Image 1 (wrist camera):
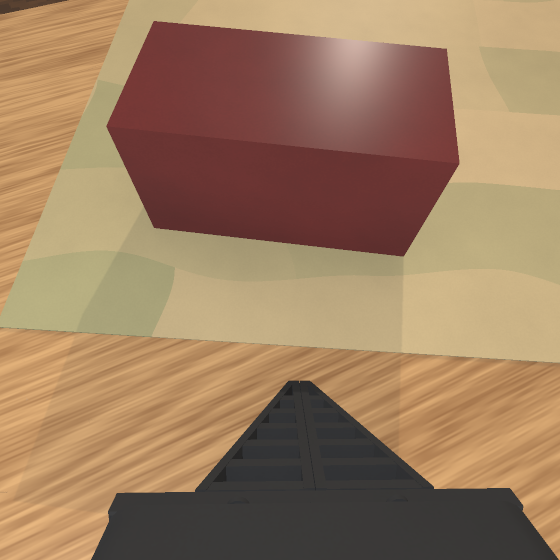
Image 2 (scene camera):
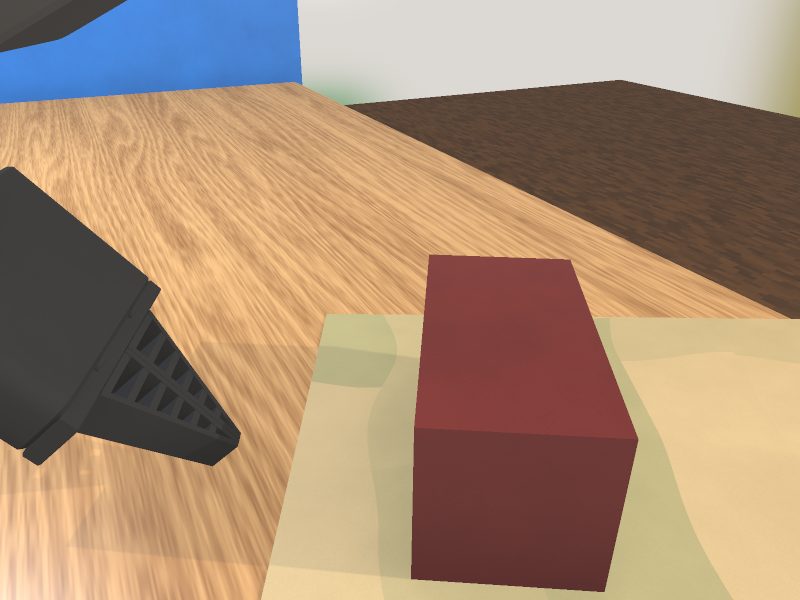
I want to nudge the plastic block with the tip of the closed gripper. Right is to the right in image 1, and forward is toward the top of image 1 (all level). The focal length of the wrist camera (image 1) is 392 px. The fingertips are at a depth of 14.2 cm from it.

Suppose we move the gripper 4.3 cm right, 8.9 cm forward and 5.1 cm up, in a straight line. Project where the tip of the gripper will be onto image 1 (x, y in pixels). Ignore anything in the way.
(425, 112)

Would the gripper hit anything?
Yes

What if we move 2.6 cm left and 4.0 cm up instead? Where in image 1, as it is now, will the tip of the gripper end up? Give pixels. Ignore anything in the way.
(213, 370)

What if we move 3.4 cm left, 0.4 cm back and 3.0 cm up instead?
(186, 393)
